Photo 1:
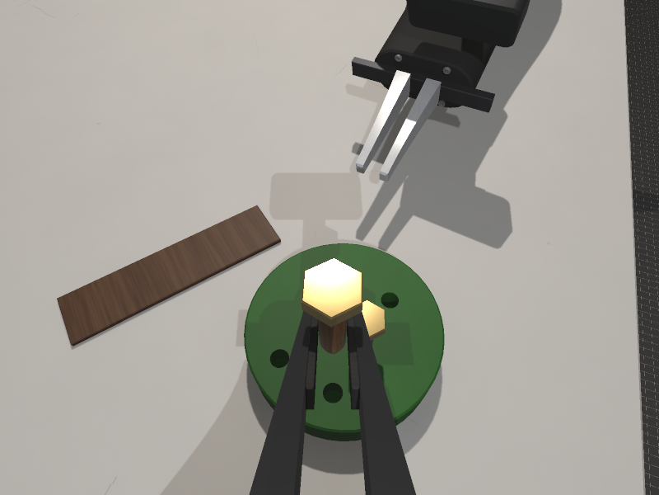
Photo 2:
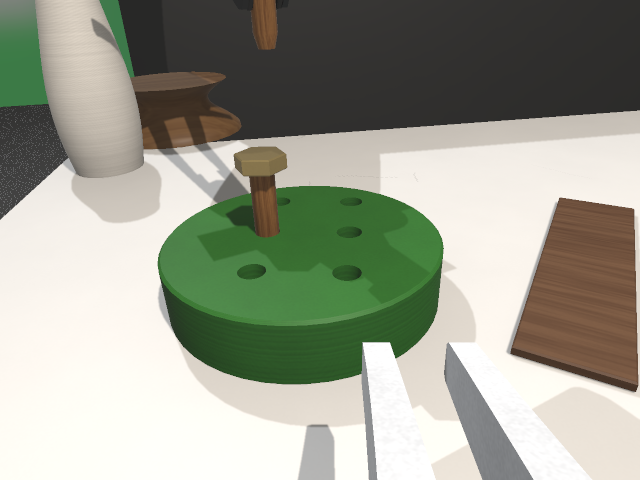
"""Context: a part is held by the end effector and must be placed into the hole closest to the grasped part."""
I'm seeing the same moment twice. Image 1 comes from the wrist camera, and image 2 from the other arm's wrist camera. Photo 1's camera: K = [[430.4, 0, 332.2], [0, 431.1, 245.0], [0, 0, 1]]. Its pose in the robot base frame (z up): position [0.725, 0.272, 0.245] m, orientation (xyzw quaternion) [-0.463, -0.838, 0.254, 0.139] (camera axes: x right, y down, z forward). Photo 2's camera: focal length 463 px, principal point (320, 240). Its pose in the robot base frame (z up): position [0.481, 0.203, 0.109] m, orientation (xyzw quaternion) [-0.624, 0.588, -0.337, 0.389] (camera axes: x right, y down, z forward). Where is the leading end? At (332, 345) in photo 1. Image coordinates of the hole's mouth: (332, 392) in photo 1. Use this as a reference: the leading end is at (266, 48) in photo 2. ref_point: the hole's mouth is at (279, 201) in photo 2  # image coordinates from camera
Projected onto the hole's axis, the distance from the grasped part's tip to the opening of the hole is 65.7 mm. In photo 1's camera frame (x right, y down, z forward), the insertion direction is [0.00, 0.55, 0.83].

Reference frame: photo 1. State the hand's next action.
It's lined up and straight, so guide it straight in.
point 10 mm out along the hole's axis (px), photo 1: (332, 387)
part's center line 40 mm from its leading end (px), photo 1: (332, 296)
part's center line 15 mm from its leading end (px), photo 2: (263, 6)
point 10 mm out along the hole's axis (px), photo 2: (277, 181)
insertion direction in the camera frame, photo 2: [0.04, 0.88, 0.47]
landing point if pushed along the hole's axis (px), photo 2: (279, 201)
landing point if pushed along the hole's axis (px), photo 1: (332, 392)

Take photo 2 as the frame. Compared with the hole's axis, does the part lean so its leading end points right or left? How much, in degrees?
right, 0.1°

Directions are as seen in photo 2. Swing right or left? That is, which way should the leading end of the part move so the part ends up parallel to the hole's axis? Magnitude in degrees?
left, 0.1°
